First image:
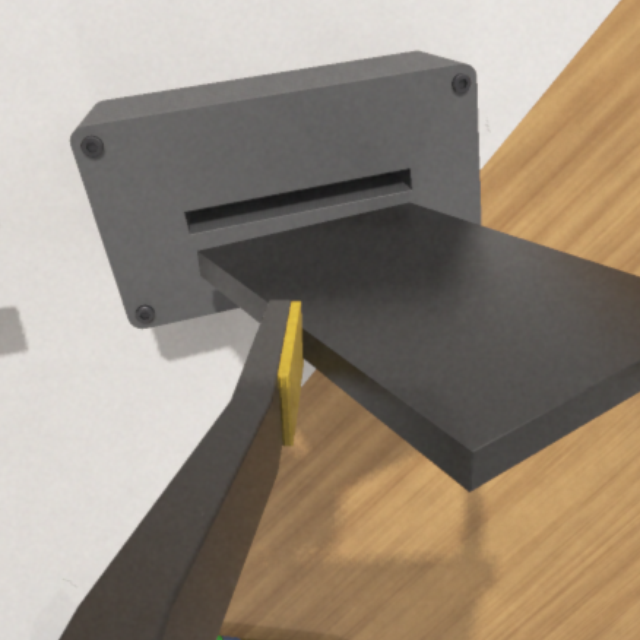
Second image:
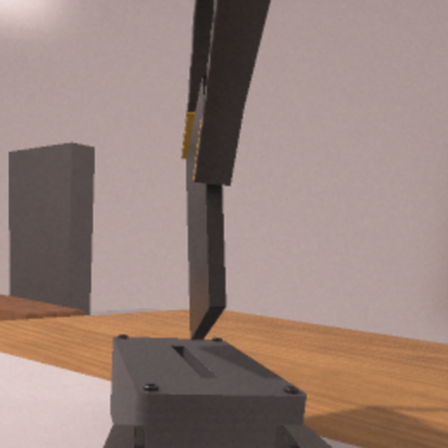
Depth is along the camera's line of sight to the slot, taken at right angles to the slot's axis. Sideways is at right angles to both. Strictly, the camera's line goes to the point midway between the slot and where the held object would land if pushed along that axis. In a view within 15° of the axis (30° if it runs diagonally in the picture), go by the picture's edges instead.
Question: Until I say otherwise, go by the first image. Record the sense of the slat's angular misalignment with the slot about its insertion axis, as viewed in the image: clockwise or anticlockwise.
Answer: clockwise
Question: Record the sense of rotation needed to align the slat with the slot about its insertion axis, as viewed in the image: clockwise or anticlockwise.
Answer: anticlockwise
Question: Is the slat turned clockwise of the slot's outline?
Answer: Yes.
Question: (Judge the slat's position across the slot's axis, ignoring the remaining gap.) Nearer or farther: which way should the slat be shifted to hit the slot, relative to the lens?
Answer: Nearer
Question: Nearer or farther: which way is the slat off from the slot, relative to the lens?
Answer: Farther
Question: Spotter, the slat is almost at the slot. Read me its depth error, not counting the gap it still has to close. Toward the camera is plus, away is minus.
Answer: -5.1 mm
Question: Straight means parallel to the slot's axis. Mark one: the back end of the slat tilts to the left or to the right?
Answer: right
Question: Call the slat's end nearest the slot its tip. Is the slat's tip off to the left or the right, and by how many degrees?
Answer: The left, 20°
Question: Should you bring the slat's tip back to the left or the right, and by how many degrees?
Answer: The right, 20°
